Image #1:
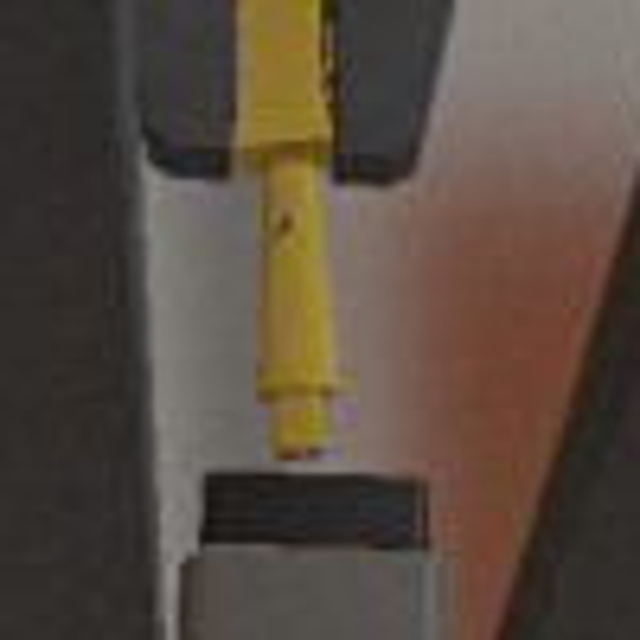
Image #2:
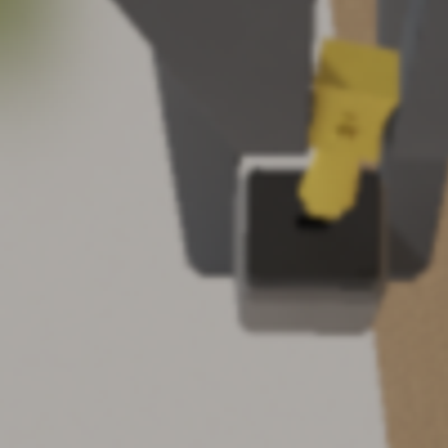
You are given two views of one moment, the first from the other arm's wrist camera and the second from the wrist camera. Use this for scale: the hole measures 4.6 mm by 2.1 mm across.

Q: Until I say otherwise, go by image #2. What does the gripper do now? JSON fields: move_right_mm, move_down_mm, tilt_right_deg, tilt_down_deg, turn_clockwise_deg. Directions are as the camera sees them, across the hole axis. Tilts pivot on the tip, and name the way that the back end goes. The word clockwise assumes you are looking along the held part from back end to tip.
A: {"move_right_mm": -1.1, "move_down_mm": 0.3, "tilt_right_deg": -2, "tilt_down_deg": 2, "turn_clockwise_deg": -10}
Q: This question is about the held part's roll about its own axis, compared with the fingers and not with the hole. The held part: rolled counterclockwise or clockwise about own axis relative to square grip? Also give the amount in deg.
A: Unclear from this view: probably between 31.0° clockwise and 2.0° counterclockwise. I'd look again from closer, or from another side.
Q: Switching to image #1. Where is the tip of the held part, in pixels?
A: (299, 454)
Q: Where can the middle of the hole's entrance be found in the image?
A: (312, 514)
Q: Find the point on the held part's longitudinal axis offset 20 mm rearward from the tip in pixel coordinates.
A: (291, 244)
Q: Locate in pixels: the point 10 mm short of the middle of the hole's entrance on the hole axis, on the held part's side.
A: (313, 405)
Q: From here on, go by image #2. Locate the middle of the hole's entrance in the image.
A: (313, 222)
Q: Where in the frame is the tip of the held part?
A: (323, 209)
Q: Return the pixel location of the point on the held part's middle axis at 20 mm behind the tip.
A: (336, 159)
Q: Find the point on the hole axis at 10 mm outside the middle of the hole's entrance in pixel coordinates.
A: (315, 202)
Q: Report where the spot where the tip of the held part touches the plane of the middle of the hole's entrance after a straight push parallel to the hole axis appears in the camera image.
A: (321, 220)
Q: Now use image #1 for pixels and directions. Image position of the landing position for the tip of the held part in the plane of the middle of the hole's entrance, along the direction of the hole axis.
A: (298, 511)
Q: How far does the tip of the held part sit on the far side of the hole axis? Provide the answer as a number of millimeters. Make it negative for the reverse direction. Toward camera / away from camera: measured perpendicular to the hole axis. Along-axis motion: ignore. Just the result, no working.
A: -0.4
